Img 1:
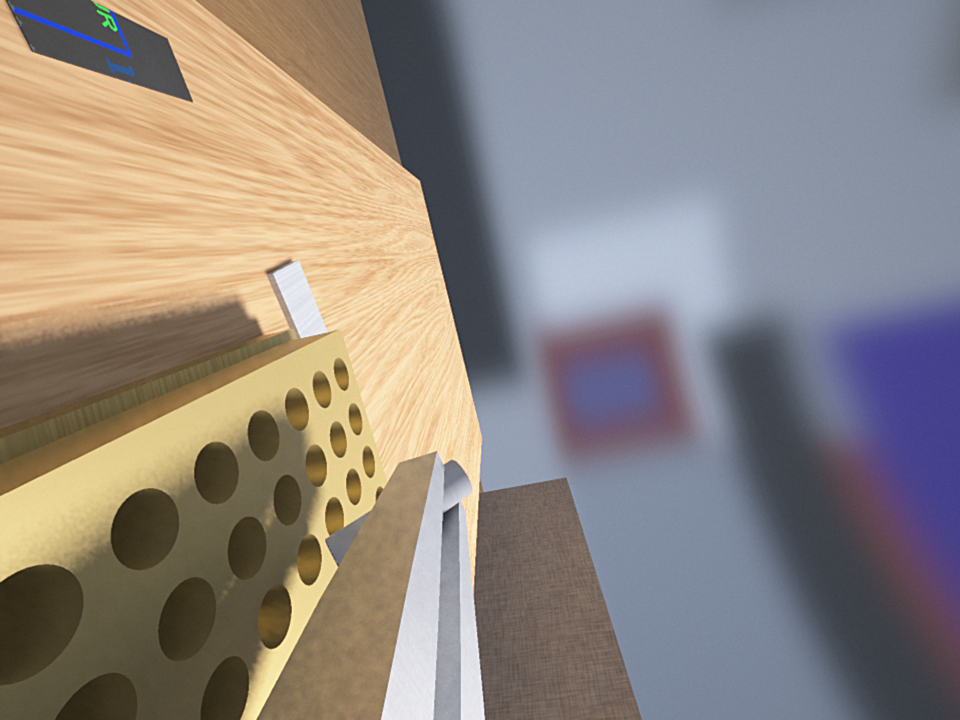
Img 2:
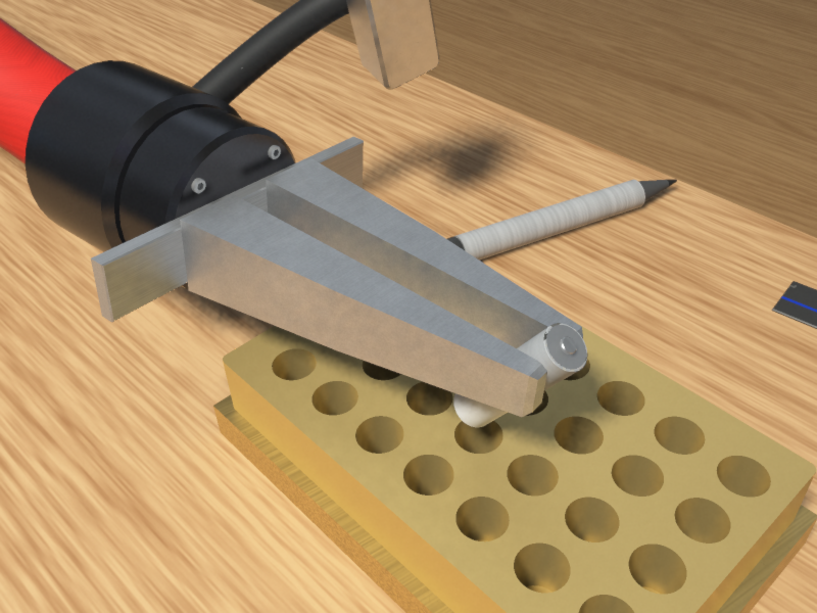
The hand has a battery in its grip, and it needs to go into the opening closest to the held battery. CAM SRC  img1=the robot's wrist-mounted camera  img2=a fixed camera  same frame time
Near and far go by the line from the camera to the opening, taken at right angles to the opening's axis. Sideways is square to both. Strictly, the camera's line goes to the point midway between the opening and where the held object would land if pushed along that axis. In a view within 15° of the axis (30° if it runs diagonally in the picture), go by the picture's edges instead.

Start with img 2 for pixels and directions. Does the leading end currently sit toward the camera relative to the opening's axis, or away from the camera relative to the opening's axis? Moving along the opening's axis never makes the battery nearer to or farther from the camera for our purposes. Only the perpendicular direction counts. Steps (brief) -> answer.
Img 2: leading end at (472, 406), opening at (478, 434)
Img 1: leading end at (334, 559), opening at (310, 559)
Let g be the gap along the axis, d the offset away from img 2's camera, and s the offset to the right in img 2
s ≈ -2.2 mm
In img 2 it looks 8.8 mm out along the axis: 0.65 g + 0.76 d = 8.8
In img 1 it looks 7.2 mm out along the axis: 0.87 g - 0.47 d + 0.11 s = 7.2
Solving: g = 10.1 mm, d = 2.9 mm
=> Away
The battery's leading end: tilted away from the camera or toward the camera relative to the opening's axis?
Away
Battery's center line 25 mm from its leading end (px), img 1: (403, 514)
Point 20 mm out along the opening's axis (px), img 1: (367, 549)
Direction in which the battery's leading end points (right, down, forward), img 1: [-0.79, 0.41, -0.44]
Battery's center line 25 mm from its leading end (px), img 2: (516, 378)
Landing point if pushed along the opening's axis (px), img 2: (472, 427)
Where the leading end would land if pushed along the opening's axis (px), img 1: (304, 564)
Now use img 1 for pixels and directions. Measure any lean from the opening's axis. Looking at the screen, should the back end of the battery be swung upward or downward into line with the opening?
downward
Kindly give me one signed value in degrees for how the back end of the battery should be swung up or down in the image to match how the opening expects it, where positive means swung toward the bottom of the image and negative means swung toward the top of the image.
+25°
